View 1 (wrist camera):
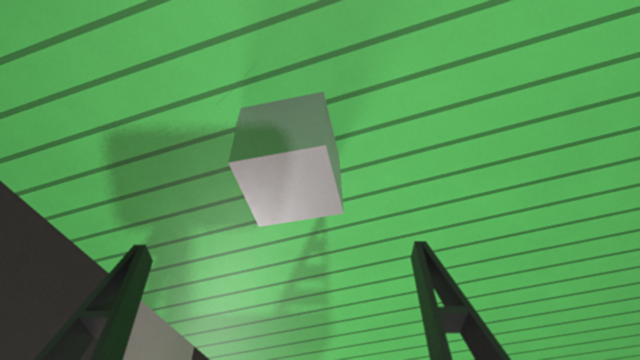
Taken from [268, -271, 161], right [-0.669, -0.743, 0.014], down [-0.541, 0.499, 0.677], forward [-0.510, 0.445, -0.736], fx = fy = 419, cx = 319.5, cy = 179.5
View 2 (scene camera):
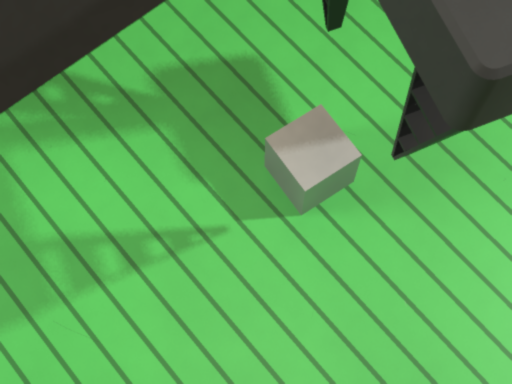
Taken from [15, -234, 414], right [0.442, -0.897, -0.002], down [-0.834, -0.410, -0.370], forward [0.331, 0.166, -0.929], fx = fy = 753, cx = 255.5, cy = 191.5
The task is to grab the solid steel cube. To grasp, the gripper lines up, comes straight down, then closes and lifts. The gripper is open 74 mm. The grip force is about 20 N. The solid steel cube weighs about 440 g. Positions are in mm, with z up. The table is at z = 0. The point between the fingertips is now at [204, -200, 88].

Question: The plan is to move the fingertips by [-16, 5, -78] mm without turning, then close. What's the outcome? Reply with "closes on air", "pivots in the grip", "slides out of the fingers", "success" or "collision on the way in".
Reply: success
